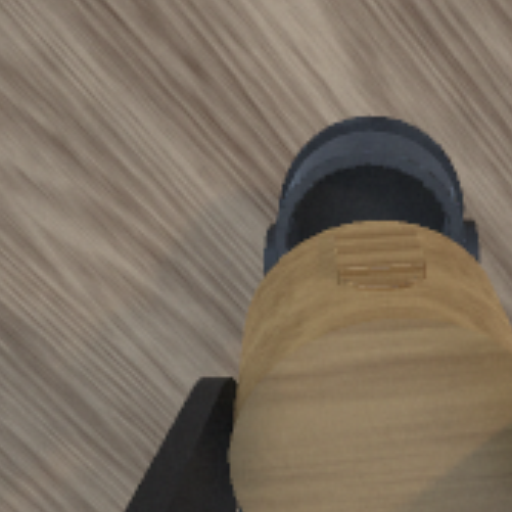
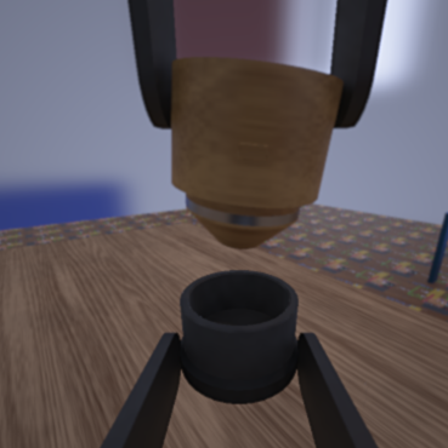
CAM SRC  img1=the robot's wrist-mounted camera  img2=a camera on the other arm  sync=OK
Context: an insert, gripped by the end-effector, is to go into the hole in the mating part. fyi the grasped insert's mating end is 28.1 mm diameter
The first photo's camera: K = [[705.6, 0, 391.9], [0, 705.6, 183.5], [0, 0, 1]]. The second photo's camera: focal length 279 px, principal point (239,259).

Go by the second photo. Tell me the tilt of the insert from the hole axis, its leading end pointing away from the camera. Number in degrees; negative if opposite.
+4
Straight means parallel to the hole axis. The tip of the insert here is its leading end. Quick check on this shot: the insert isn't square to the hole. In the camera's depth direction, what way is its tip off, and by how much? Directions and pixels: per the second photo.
Away from the camera, 4°
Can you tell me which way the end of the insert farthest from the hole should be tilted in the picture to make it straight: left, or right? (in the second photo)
Left
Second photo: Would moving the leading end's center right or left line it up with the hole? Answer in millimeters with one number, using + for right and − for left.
0.0
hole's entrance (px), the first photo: (369,244)
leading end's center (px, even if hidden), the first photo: (366,285)
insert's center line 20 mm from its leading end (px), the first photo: (378,362)
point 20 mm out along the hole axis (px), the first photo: (366,294)
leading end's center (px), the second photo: (239,239)
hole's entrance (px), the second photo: (239,294)
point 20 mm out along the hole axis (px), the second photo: (239,227)
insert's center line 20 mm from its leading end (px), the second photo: (247,161)
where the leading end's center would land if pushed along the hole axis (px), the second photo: (239,294)
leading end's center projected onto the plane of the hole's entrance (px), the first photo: (369,244)
